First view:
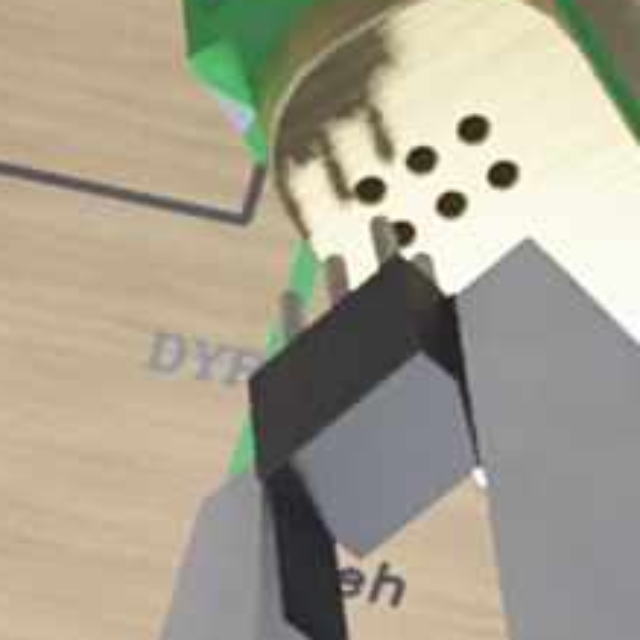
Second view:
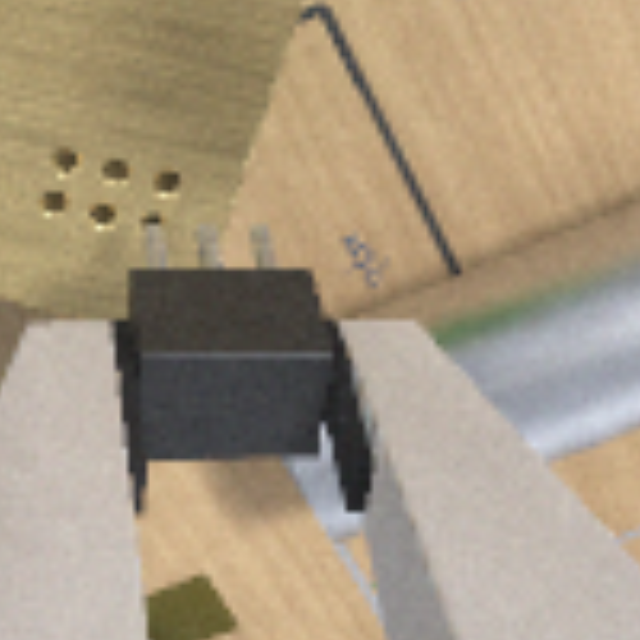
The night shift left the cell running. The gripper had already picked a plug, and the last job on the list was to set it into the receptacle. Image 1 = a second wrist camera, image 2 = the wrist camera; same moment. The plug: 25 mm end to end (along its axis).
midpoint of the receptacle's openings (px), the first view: (436, 183)
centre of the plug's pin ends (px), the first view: (355, 280)
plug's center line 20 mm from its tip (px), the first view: (382, 421)
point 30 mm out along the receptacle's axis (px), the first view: (498, 359)
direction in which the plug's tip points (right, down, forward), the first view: [0.00, -0.50, 0.87]
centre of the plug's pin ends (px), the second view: (204, 254)
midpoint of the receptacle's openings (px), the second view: (109, 194)
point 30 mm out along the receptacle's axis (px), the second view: (109, 384)
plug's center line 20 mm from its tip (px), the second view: (227, 377)
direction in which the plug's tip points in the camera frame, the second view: [0.00, -0.50, 0.87]
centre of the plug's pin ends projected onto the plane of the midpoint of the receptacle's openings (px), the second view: (200, 211)
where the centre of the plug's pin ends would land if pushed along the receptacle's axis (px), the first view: (346, 240)
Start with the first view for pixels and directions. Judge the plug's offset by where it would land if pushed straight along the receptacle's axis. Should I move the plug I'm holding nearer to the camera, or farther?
I should move it nearer.
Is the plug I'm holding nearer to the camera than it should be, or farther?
It's farther than it should be.
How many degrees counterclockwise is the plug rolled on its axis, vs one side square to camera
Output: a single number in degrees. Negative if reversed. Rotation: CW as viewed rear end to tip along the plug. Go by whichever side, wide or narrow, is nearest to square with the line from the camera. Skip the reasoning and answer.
+34
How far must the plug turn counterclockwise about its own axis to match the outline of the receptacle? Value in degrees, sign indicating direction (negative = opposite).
-13
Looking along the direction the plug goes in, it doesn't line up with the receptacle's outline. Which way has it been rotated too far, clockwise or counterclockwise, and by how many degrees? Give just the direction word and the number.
counterclockwise 13
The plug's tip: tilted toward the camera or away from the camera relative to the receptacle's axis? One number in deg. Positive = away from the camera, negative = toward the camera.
-4
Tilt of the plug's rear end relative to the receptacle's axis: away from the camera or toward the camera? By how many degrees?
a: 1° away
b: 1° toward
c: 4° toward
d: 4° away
d
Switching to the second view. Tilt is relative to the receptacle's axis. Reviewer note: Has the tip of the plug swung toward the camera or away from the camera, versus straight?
The tip has swung 2° away from the camera.
